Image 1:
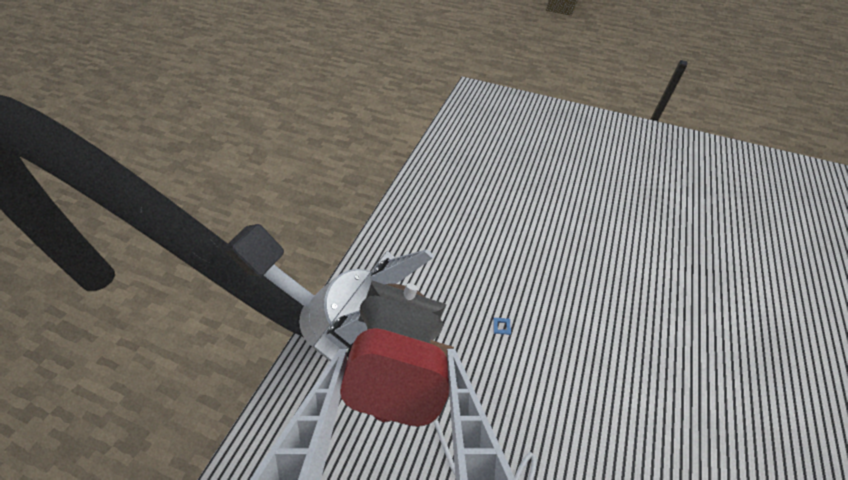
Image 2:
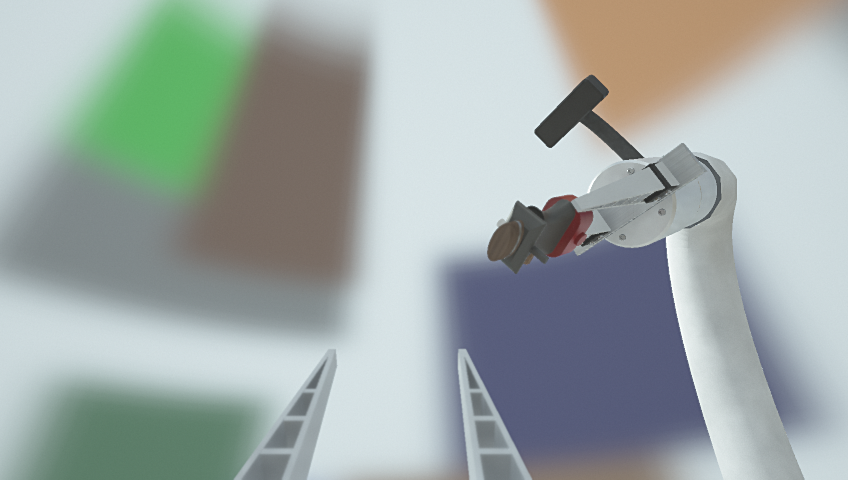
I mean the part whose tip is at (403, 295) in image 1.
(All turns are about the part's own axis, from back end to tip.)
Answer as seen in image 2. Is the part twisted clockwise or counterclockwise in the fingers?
Counterclockwise
